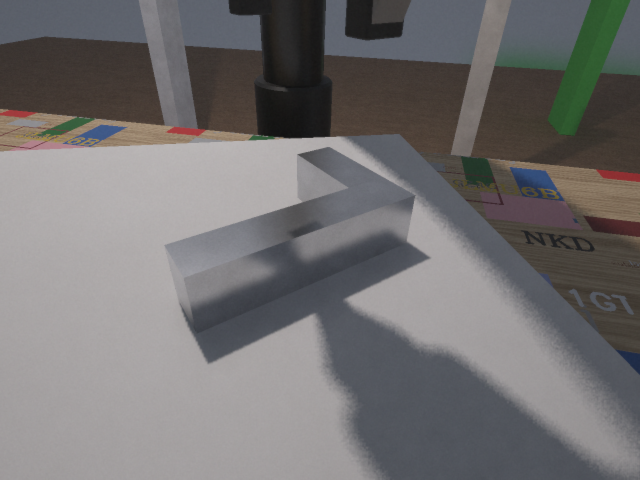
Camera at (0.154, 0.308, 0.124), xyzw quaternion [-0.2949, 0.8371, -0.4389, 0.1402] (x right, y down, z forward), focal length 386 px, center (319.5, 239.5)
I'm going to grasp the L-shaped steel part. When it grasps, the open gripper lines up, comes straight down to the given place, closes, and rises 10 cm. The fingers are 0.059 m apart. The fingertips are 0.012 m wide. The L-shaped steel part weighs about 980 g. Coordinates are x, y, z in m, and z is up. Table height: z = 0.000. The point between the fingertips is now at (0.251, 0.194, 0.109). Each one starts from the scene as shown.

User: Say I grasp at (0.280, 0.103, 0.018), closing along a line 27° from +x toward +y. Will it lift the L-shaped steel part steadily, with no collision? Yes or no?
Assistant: No

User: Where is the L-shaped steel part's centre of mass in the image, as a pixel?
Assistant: (315, 224)

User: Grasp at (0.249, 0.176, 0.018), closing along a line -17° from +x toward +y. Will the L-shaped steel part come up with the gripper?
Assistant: Yes

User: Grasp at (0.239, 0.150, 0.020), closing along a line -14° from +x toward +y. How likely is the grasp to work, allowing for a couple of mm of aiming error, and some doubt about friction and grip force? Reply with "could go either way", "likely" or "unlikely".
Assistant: unlikely

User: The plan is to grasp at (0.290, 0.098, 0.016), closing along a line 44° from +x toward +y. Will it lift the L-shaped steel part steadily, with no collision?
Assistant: No.

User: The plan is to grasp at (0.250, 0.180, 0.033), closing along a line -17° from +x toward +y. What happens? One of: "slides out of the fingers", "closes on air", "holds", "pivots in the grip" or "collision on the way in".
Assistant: closes on air

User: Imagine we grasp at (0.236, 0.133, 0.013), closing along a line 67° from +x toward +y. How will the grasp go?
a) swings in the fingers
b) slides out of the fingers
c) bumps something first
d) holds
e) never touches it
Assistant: c

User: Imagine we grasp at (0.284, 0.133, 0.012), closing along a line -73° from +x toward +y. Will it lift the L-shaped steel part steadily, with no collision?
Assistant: No
